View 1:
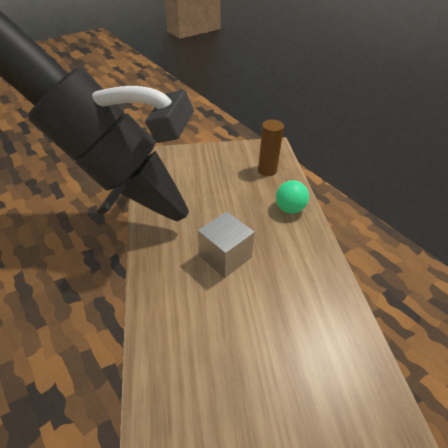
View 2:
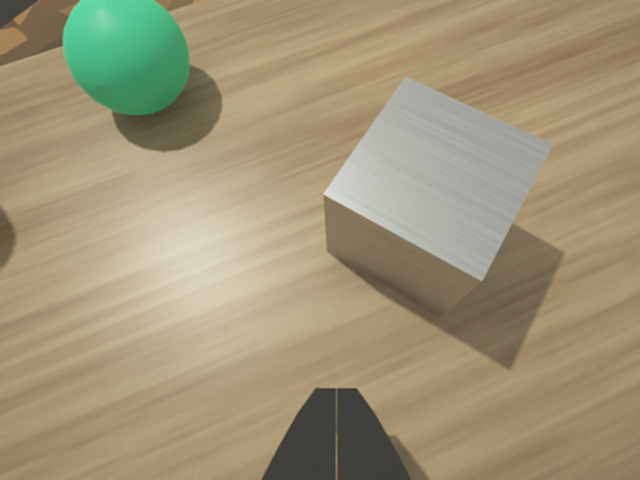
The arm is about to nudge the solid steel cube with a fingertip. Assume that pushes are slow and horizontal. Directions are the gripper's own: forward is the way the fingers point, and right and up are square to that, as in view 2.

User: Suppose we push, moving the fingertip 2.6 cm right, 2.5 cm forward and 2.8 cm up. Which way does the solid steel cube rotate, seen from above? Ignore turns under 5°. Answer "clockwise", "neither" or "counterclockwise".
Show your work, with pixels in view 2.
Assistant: The push goes from [336, 411] to [432, 262].
In view 2, it goes mostly up.
The center of mass is at [423, 205].
The push's line passes right of the center of mass.
Pushing up, right of the center of mass, turns it counterclockwise.
Answer: counterclockwise

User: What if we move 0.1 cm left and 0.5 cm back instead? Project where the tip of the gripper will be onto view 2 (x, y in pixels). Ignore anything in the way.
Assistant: [333, 428]

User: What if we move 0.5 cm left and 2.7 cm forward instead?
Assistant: [317, 345]

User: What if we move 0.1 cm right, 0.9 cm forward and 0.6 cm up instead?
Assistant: [342, 366]
